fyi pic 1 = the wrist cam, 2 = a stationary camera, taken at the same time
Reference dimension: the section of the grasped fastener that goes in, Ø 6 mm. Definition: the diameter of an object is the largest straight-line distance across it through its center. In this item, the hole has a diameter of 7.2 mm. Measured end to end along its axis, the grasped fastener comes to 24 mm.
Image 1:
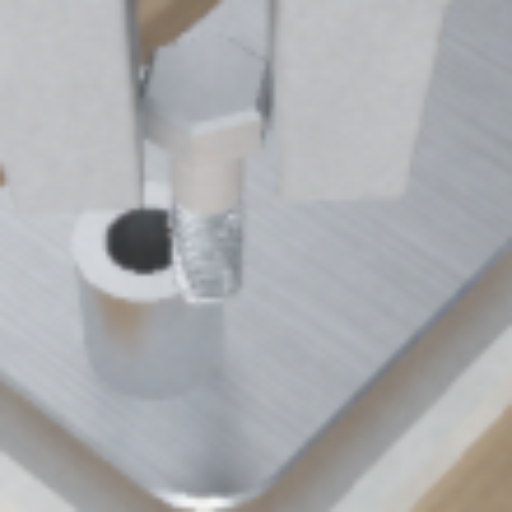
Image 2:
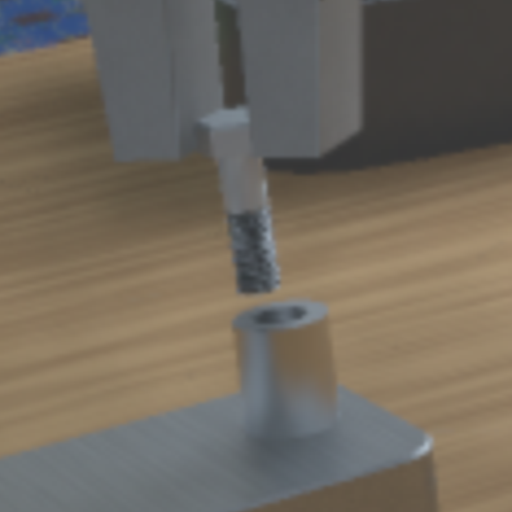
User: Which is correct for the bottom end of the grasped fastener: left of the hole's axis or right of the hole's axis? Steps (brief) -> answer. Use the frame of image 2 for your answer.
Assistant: Tip at (259, 289), hole at (280, 315)
Gap along the axis ≈ 1.8 mm
Pushed straight in, it lands at (260, 302)
Its miss has a component of 17.7 px left
Scale that way ≈ 7.69 px/mm
Offset = 17.7 / 7.69 = 2.3 mm
Answer: left
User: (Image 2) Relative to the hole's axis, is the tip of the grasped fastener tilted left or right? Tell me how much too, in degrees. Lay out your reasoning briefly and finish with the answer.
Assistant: Tip at (259, 289)
20 mm back along its center line: (237, 146)
If it were straight, that would be at (242, 146)
The difference has a component of 4.4 px left
At about 7.72 px/mm, that's 4.4 / 7.72 = 0.6 mm
Its rear end leans asin(0.6 / 20) = 2° that way, so its tip points right
Answer: right, 2°
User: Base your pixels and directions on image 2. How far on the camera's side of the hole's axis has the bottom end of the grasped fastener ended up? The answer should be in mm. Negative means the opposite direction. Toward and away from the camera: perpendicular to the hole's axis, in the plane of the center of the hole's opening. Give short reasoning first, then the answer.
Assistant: Image 2: tip at (259, 289), hole at (280, 315)
Image 1: tip at (207, 277), hole at (146, 239)
Let g be the gap along the axis, d the offset away from image 2's camera, and s the offset to the right in image 2
s ≈ -2.3 mm
In image 2 it looks 3.9 mm out along the axis: 0.95 g + 0.3 d = 3.9
In image 1 it looks -3.5 mm out along the axis: 0.61 g - 0.73 d - 0.29 s = -3.5
Solving: g = 1.8 mm, d = 7.2 mm
Answer: -7.2
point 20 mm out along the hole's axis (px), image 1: (132, 81)
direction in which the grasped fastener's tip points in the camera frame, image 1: [0.01, 0.61, 0.79]
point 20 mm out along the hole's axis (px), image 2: (263, 170)
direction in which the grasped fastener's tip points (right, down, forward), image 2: [0.10, 0.97, 0.20]
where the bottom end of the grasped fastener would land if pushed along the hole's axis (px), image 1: (208, 290)
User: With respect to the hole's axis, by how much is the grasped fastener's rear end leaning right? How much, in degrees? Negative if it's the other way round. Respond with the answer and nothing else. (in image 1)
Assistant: 1
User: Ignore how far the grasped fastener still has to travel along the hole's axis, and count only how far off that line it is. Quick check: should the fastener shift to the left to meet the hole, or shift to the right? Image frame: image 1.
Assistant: It should shift to the left.
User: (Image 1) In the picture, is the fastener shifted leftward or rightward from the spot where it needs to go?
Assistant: It's shifted rightward.
